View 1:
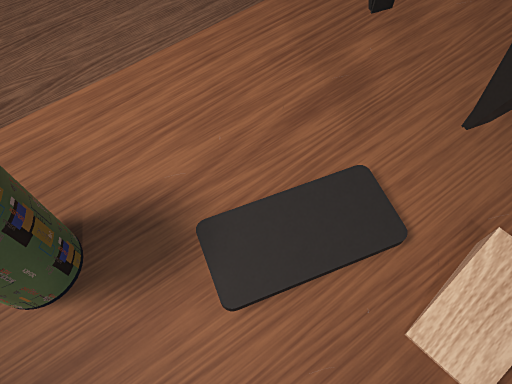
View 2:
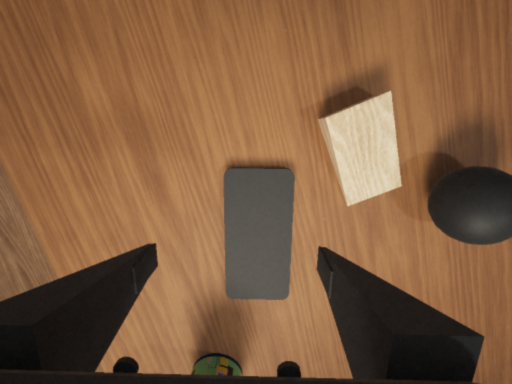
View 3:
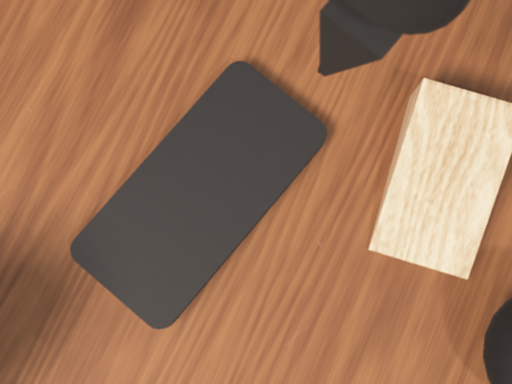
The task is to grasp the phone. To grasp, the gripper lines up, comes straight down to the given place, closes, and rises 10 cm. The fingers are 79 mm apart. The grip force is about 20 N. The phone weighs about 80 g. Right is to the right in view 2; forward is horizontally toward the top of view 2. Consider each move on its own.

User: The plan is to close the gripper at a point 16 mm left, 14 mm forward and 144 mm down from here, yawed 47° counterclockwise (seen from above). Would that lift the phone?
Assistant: No

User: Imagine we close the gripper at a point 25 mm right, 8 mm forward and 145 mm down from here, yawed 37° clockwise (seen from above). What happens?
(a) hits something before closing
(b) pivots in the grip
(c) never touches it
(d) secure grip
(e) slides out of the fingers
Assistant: e

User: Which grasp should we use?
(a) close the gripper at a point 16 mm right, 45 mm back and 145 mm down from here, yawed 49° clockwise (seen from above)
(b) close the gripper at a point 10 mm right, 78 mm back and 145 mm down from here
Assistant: (b)

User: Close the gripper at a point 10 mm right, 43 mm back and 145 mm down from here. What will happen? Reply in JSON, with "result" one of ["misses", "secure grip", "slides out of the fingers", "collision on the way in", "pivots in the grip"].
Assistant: {"result": "secure grip"}

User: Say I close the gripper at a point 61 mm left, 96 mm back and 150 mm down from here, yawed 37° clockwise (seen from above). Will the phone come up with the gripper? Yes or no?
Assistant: No

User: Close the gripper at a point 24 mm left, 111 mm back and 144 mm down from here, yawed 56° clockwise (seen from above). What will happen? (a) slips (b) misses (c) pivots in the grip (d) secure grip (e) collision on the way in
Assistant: a

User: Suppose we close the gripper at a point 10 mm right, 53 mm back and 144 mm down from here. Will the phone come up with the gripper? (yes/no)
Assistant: yes

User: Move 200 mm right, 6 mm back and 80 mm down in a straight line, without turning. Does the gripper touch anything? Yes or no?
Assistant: No
